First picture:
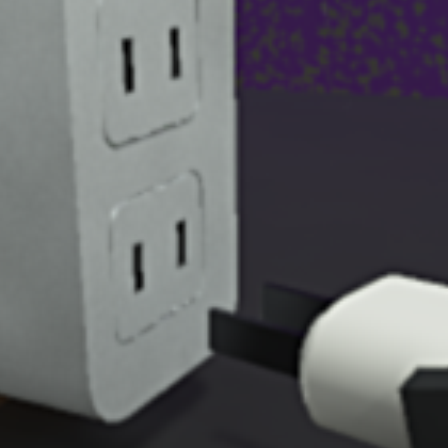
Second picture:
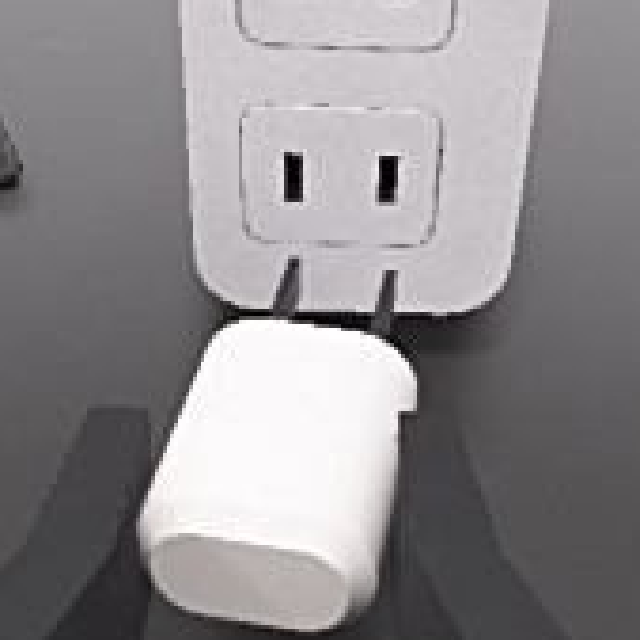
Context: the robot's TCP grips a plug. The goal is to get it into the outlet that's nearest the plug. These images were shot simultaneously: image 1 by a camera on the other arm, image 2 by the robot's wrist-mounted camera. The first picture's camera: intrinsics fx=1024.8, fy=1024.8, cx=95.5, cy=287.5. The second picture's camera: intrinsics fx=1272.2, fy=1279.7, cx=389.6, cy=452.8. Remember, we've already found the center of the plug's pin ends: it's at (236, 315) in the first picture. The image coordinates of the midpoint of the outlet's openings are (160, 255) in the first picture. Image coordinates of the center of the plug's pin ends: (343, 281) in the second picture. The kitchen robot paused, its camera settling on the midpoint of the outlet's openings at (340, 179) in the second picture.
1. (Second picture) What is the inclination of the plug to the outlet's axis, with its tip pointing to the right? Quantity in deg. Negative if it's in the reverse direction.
11.0

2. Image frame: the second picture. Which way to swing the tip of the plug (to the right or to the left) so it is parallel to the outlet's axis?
left

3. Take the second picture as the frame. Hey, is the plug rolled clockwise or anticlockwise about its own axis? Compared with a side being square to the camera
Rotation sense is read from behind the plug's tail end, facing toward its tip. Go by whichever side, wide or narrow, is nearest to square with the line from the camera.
anticlockwise

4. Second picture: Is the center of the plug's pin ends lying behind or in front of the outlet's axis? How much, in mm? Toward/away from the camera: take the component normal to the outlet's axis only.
behind, 8 mm
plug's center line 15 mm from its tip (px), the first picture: (323, 339)
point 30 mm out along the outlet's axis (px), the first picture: (350, 283)
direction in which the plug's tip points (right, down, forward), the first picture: [-0.70, -0.21, 0.68]
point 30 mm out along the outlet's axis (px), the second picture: (341, 316)
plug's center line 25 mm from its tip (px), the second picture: (304, 405)
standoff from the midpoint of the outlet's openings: 13 mm
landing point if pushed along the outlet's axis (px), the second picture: (342, 228)
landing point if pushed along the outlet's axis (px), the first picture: (164, 302)

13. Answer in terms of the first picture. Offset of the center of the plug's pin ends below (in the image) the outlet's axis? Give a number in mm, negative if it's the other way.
7

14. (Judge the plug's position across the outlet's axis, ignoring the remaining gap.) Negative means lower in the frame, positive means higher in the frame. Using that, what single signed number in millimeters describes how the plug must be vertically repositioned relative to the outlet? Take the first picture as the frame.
+7 mm

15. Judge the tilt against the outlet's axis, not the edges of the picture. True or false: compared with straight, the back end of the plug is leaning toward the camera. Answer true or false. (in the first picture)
true

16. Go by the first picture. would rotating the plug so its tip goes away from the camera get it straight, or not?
no
